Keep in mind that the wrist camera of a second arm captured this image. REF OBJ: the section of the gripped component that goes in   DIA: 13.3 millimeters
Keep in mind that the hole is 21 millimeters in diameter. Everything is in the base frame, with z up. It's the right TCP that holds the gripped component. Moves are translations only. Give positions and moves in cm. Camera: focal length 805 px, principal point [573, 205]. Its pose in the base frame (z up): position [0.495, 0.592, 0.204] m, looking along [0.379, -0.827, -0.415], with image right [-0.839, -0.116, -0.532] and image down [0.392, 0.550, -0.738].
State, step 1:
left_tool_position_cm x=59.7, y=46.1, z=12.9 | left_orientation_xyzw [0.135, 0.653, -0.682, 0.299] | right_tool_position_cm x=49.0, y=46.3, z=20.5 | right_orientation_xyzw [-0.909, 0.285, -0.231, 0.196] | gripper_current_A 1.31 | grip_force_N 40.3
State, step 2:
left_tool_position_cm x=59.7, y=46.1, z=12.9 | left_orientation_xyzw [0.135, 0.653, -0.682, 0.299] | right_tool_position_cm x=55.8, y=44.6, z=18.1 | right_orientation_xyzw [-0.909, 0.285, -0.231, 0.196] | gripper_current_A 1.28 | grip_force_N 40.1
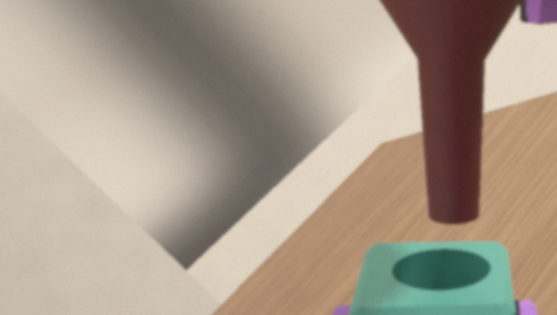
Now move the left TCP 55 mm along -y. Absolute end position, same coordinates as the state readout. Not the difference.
x=59.7, y=40.6, z=12.9
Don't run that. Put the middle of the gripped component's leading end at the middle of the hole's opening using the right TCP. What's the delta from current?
x=0.9, y=0.3, z=-0.9
